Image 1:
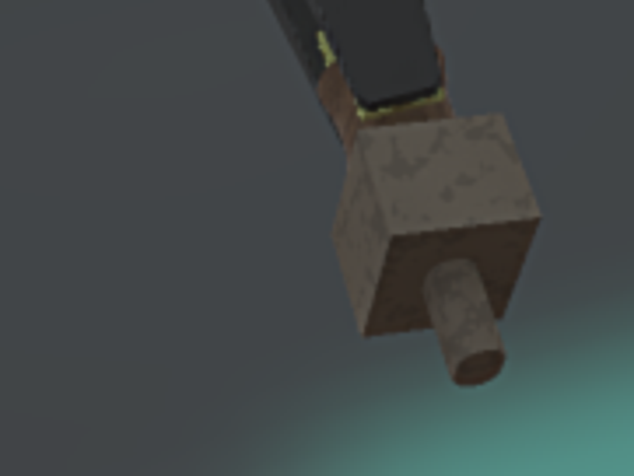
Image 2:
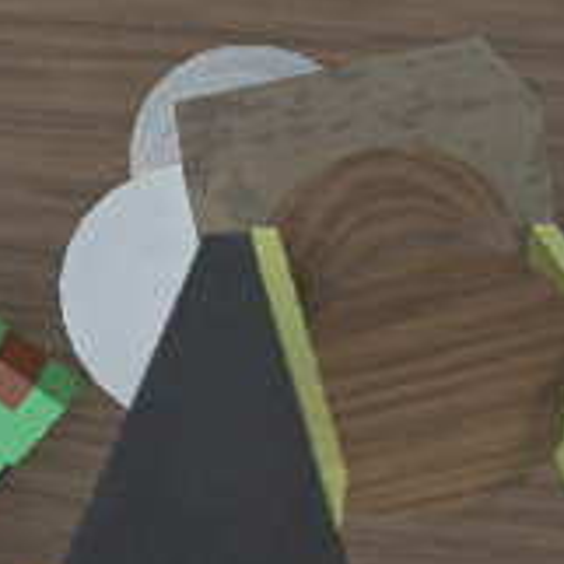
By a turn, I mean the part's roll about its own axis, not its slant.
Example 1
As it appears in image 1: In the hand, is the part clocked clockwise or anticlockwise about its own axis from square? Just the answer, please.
Clockwise
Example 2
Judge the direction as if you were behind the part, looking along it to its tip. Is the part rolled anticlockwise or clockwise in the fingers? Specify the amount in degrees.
12.8° anticlockwise
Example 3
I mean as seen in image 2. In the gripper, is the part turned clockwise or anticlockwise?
Anticlockwise
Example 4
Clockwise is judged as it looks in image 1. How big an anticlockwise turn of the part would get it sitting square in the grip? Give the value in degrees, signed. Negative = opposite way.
12.8
